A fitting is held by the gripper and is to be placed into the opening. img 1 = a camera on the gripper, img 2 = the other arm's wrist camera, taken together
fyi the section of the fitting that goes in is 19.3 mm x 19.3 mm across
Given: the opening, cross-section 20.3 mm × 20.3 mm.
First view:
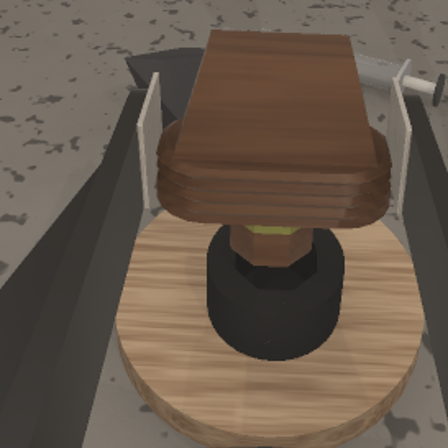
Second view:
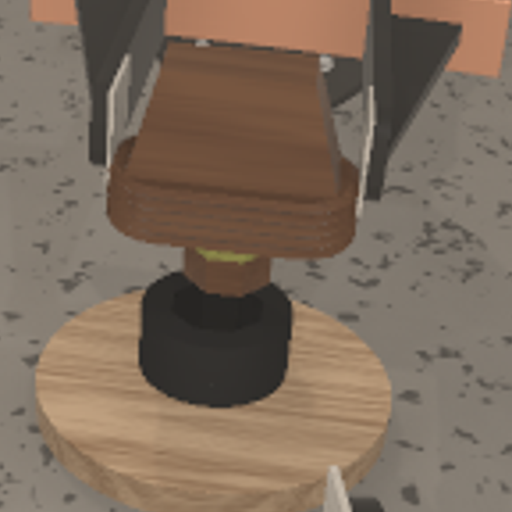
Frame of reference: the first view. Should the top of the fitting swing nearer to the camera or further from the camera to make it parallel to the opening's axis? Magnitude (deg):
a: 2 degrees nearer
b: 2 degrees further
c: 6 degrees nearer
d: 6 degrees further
c
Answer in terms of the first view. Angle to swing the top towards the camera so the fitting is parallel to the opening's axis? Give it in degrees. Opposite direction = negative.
+6
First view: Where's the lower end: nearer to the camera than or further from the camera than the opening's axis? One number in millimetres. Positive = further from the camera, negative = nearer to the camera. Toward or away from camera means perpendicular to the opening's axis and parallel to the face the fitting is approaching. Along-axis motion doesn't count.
-2.5
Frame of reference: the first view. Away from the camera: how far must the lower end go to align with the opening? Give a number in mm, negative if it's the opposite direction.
+2.5
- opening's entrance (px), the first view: (275, 256)
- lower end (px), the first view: (270, 239)
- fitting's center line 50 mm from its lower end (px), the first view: (279, 49)
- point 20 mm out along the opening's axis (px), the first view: (279, 194)
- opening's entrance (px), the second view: (217, 305)
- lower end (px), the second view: (227, 270)
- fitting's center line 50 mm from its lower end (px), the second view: (240, 69)
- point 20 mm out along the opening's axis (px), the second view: (223, 227)
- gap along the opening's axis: 8.1 mm
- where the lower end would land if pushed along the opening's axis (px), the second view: (225, 301)
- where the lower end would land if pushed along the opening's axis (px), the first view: (269, 263)
